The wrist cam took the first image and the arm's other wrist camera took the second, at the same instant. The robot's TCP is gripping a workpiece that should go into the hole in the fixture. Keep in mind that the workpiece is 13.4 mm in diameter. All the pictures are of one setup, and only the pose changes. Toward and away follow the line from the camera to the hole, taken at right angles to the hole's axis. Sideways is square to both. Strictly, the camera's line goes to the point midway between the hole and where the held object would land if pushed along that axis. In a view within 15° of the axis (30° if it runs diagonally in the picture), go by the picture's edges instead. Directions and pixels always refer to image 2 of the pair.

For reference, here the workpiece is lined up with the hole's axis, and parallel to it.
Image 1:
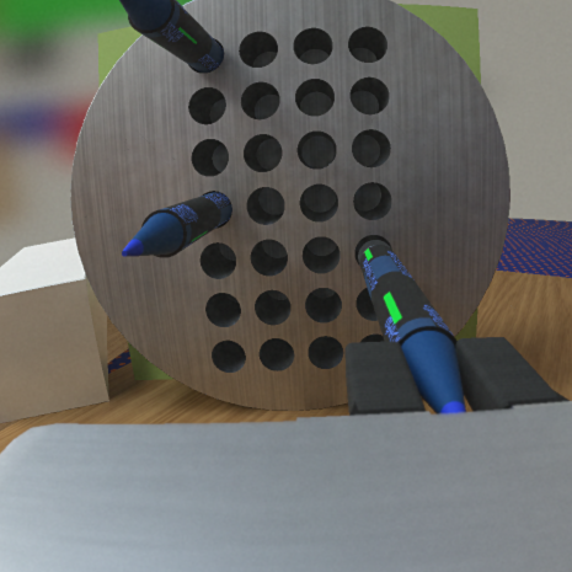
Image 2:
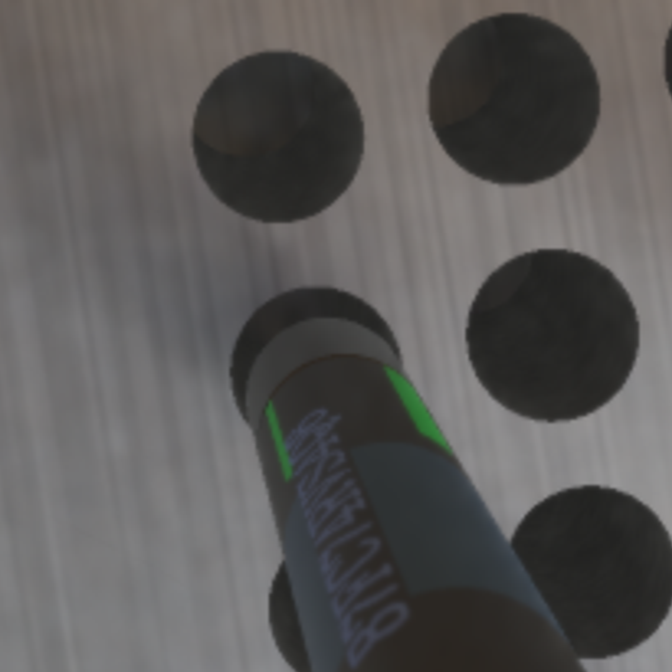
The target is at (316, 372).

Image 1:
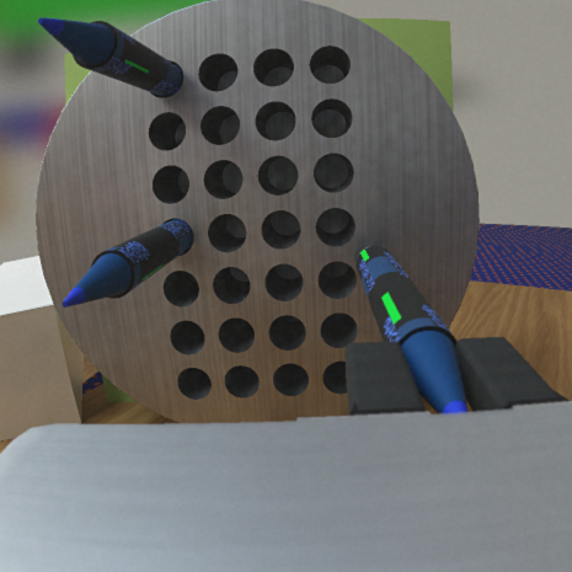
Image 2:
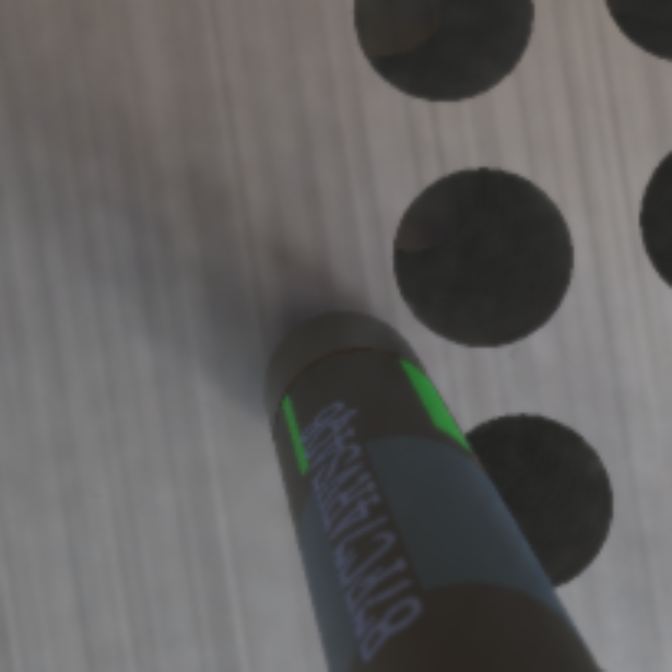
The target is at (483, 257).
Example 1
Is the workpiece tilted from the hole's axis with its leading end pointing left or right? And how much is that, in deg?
0°
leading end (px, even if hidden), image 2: (343, 388)
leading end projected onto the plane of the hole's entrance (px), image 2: (342, 385)

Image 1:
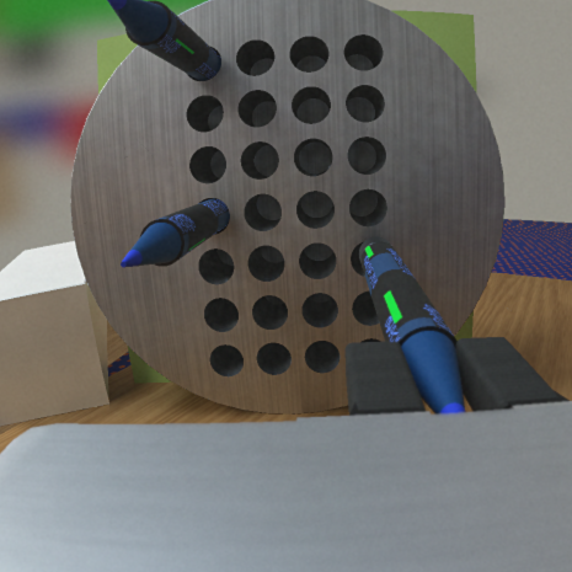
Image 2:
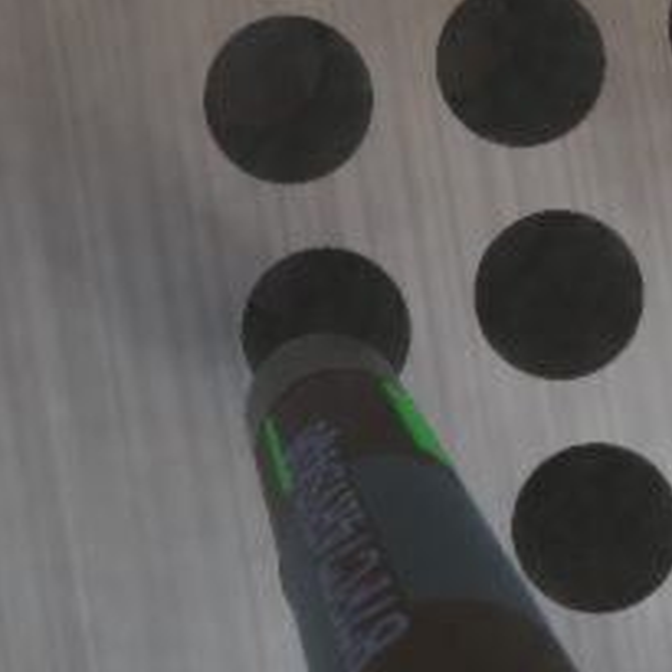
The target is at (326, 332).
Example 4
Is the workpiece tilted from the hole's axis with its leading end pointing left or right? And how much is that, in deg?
0°
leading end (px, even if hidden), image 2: (324, 410)
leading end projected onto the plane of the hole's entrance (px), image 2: (312, 380)

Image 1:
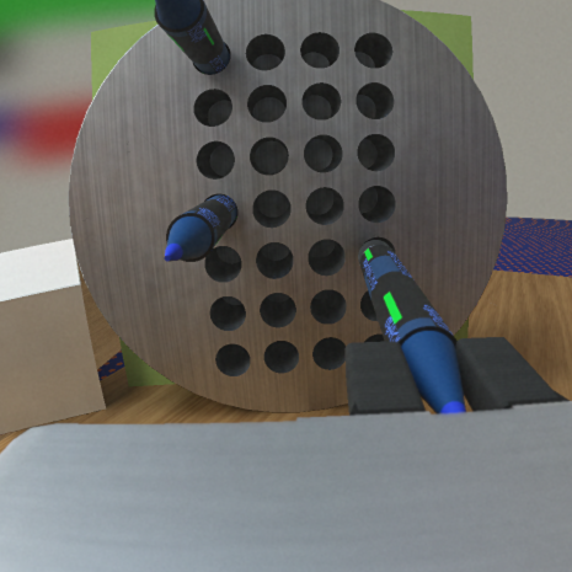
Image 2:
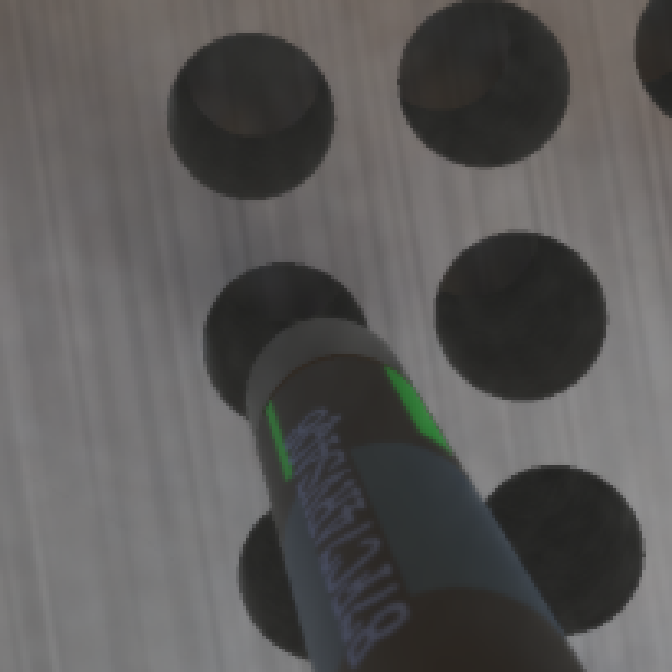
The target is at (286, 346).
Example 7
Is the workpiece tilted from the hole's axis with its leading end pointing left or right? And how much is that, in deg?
left, 5°
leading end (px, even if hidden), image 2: (325, 395)
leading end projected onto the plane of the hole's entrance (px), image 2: (321, 360)

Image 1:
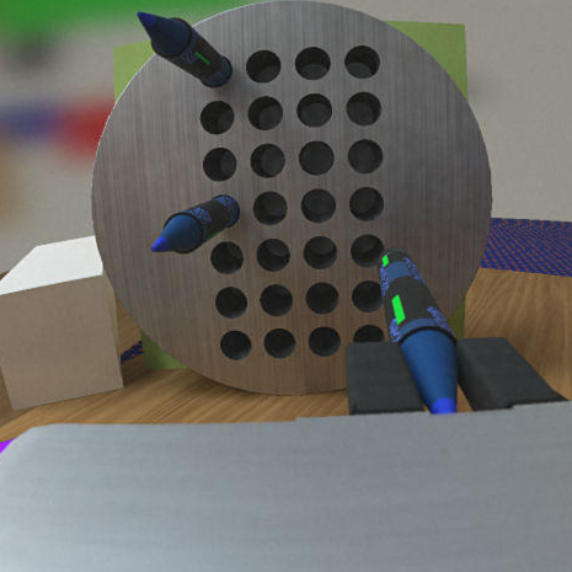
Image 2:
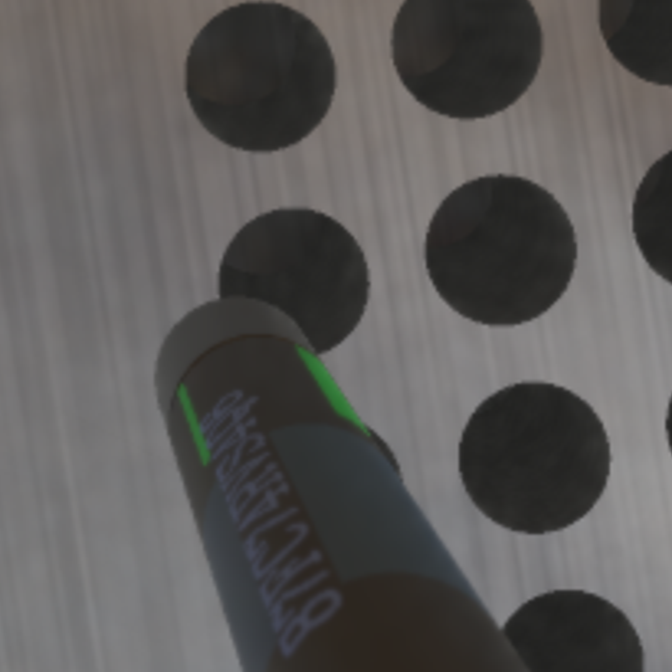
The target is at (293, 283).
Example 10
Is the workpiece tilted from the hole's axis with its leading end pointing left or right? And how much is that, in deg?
left, 4°
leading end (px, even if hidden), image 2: (233, 374)
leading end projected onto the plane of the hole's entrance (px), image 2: (214, 294)
